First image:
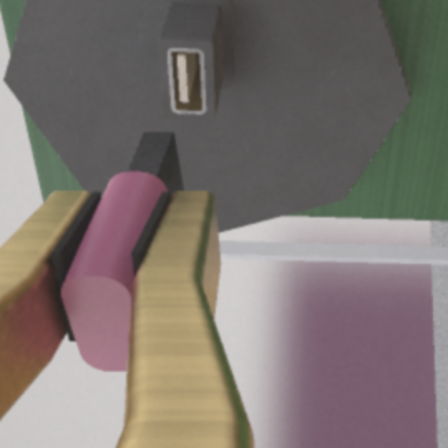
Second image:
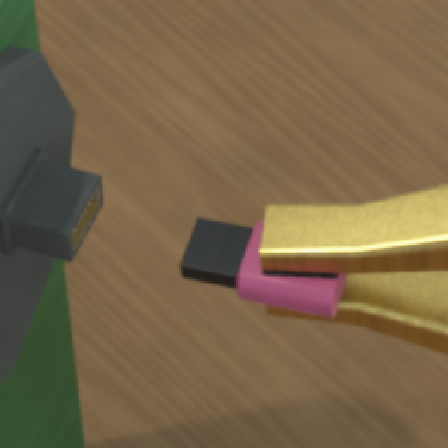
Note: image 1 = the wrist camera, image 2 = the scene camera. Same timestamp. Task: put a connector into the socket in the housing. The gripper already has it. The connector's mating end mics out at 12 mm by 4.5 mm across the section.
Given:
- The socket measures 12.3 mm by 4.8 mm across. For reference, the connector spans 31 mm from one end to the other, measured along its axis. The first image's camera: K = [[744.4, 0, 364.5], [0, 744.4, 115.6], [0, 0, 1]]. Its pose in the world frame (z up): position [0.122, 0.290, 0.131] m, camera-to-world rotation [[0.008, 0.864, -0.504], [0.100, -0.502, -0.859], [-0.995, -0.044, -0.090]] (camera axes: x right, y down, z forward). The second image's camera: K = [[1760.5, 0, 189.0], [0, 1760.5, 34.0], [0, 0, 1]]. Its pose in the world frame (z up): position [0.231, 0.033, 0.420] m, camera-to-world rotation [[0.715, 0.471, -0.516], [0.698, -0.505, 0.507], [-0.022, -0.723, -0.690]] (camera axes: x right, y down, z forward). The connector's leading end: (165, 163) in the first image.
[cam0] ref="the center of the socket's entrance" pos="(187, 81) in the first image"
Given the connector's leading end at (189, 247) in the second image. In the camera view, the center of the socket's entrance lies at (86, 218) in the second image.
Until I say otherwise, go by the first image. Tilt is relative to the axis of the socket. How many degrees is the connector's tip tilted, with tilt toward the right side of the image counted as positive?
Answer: 4°

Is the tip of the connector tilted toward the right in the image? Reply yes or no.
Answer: yes

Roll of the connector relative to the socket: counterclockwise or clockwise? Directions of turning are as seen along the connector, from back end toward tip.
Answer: Counterclockwise

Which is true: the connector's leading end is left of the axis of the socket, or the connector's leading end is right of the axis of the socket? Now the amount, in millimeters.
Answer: Left, 0.1 mm

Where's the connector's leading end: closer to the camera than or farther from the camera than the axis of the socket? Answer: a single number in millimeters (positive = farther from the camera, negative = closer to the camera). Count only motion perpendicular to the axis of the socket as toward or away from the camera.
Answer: 0.0
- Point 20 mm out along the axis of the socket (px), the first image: (168, 155)
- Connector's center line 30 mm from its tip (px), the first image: (106, 320)
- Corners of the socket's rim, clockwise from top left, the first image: (170, 50), (199, 52), (202, 111), (175, 110)
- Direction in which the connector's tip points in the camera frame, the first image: [0.00, -0.55, 0.84]
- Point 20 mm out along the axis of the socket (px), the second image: (179, 244)
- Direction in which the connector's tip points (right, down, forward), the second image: [-0.95, -0.16, 0.27]
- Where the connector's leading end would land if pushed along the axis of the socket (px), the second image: (86, 218)
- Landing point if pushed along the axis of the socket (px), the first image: (186, 81)
